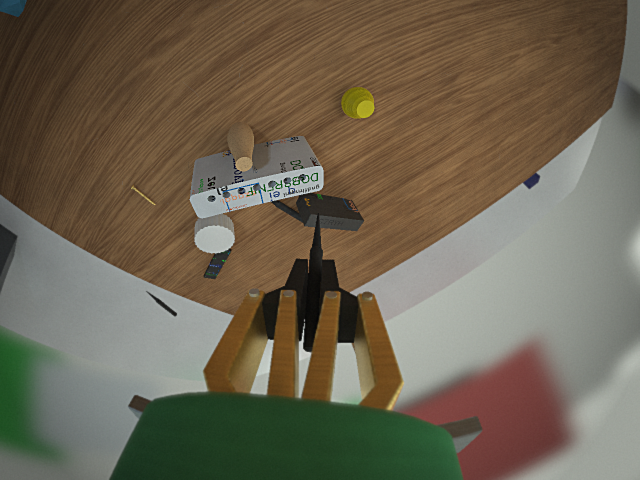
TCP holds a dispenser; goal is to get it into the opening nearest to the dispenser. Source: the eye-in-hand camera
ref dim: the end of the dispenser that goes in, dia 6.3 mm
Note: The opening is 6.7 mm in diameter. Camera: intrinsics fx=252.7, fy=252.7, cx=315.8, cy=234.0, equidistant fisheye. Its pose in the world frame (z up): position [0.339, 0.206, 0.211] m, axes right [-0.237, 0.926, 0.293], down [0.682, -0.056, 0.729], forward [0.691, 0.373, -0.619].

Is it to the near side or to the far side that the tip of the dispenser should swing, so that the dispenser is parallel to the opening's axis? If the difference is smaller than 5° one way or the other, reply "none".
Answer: near side

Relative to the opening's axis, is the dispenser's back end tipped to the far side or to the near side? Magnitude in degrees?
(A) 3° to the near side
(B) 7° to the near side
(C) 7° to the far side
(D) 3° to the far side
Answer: B

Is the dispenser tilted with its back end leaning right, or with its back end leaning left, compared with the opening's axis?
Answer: left

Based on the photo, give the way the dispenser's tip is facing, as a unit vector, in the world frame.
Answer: [-0.07, 0.33, -0.94]
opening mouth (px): (302, 177)
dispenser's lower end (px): (318, 213)
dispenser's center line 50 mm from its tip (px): (315, 275)
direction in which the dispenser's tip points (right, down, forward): [0.04, -0.75, 0.66]
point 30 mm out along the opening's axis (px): (312, 200)
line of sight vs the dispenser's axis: 44°
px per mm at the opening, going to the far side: 0.9
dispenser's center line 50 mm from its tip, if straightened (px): (344, 272)
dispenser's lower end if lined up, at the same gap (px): (318, 213)
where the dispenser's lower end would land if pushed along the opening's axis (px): (302, 177)
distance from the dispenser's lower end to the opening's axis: 0.1 mm
